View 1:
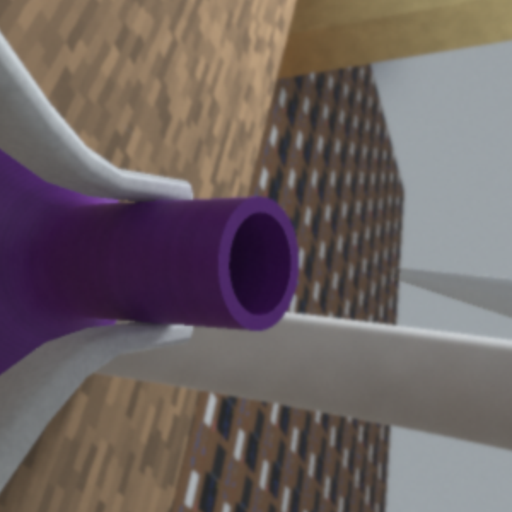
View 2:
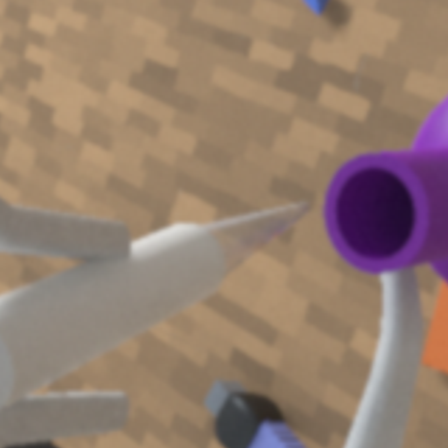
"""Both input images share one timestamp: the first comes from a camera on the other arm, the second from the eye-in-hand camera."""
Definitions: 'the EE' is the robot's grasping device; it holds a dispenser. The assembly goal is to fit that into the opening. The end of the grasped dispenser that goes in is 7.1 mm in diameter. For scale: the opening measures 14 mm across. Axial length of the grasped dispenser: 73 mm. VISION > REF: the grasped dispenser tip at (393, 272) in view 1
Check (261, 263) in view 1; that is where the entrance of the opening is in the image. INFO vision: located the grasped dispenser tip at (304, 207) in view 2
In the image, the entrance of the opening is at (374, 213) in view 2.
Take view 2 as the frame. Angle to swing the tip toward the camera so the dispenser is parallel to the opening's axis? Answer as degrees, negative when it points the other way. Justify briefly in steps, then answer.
Tip at (304, 207)
50 mm back along its center line: (112, 298)
If it were straight, that would be at (29, 245)
The difference has a component of 64.5 px toward the camera
At about 7.13 px/mm, that's 64.5 / 7.13 = 9.0 mm
Its tail end leans asin(9.0 / 50) = 10° that way, so its tip points away from the camera
So: +10
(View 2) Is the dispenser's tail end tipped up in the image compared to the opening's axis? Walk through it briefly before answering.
Tip at (304, 207)
50 mm back along its center line: (112, 298)
If it were straight, that would be at (29, 245)
The difference has a component of 64.3 px down in the image
At about 10.07 px/mm, that's 64.3 / 10.07 = 6.4 mm
Its tail end leans asin(6.4 / 50) = 7° that way, so its tip points up in the image
So: No
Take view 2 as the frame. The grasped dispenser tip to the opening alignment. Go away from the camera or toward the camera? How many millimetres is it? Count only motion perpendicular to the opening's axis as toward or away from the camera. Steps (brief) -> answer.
View 2: tip at (304, 207), opening at (374, 213)
View 1: tip at (393, 272), opening at (261, 263)
Let g be the gap along the axis, d the offset away from view 2's camera, and s the offset downward in view 2
s ≈ -2.3 mm
In view 2 it looks 9.2 mm out along the axis: 0.51 g + 0.86 d + 0.01 s = 9.2
In view 1 it looks 16.2 mm out along the axis: 0.8 g + 0.12 d - 0.58 s = 16.2
Solving: g = 18.6 mm, d = -0.3 mm
So: 0.3 mm away
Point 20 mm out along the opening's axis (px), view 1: (395, 266)
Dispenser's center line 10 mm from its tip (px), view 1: (463, 287)
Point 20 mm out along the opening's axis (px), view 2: (299, 225)
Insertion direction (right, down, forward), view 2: [0.55, -0.15, 0.82]
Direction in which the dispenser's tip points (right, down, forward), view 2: [0.37, -0.26, 0.89]
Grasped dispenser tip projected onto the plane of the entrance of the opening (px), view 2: (374, 198)
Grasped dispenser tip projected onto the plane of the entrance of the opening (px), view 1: (271, 269)
